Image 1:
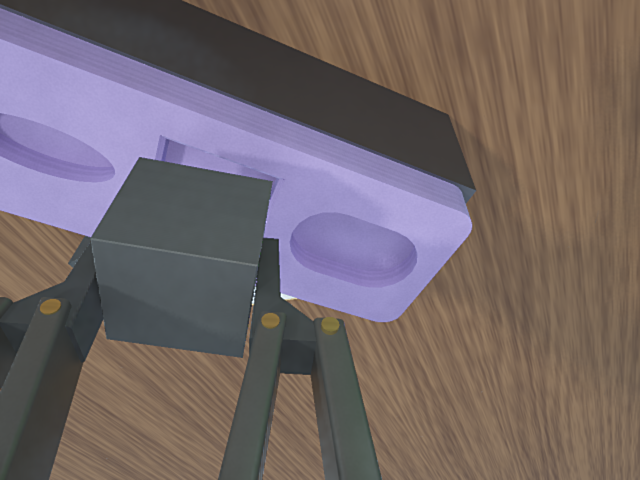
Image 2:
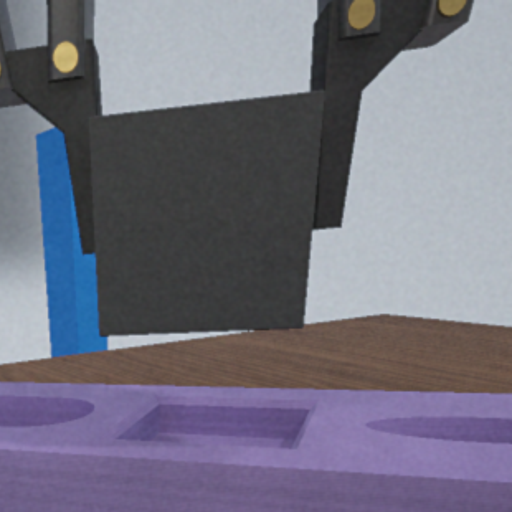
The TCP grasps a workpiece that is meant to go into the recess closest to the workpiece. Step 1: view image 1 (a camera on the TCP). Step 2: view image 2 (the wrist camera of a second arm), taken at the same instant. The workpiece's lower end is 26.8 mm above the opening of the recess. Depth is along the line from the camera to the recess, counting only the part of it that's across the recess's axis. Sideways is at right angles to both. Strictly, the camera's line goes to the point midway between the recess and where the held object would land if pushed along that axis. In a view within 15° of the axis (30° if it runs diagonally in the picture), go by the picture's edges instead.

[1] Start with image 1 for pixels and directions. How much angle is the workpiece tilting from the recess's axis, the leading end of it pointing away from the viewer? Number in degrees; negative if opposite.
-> 1
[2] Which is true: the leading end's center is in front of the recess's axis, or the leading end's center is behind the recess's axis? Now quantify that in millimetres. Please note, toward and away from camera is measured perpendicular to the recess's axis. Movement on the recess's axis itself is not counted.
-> 15.9 mm in front
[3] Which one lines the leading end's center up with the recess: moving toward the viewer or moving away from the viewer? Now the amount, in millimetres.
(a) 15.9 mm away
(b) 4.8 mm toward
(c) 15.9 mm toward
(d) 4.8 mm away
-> a
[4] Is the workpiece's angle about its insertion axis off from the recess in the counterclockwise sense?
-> Yes.
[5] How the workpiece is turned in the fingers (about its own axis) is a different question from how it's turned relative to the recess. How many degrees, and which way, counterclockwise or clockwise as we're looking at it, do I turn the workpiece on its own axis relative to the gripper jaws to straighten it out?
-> 6 degrees counterclockwise
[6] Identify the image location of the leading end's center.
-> [204, 219]
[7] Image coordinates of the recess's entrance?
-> [209, 204]
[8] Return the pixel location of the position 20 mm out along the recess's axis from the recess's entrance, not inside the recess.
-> [198, 237]
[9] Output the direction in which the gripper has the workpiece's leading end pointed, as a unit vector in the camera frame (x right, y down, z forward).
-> [0.02, -0.66, 0.75]
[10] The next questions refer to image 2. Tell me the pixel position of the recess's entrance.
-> [214, 418]
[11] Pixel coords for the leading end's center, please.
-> [202, 318]
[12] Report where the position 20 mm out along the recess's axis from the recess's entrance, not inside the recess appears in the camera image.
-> [218, 339]
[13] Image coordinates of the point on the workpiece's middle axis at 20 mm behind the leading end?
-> [205, 219]
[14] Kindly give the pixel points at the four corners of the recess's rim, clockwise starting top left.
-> [108, 436], [159, 397], [311, 402], [288, 446]
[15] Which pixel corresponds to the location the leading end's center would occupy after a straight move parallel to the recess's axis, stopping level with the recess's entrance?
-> [199, 434]
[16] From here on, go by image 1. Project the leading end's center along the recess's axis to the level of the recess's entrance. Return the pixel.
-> [219, 174]
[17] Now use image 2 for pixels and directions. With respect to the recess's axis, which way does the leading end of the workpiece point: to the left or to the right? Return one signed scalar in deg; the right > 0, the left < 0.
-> 0
